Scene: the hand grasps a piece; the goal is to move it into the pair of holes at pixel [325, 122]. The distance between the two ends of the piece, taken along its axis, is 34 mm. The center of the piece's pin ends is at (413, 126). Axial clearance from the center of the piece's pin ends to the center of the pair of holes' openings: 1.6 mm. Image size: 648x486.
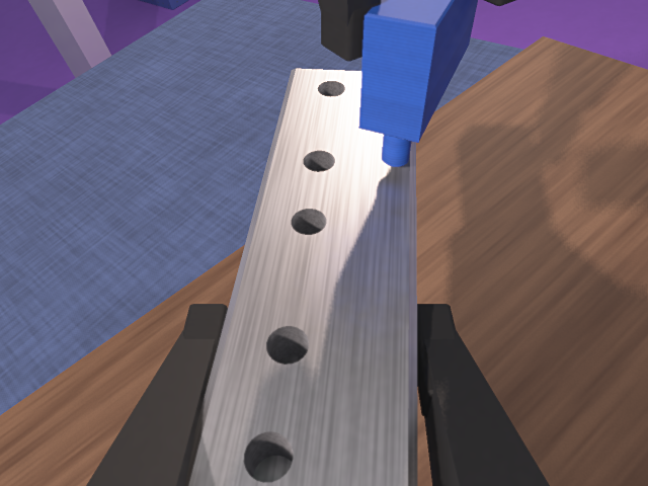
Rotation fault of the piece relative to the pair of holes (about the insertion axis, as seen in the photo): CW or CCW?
CW

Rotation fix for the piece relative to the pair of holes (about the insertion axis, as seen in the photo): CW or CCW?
CCW

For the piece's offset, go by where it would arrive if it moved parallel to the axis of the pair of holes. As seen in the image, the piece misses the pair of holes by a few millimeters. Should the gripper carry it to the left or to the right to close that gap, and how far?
To the left, 21.2 mm

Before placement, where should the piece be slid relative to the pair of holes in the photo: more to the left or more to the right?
It should be slid more to the left.

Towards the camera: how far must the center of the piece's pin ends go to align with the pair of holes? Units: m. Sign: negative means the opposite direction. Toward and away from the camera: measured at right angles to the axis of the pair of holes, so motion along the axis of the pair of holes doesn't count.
-0.0021

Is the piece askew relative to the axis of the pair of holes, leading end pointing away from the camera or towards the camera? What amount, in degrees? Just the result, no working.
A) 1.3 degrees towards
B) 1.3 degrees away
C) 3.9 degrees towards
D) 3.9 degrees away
C

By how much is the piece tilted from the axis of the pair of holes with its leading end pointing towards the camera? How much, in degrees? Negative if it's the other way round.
3.9
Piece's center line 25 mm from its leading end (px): (428, 22)
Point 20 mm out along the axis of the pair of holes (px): (324, 47)
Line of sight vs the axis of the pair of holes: 52.7 degrees
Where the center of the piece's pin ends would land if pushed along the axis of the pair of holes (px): (412, 131)
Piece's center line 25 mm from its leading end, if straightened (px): (427, 26)
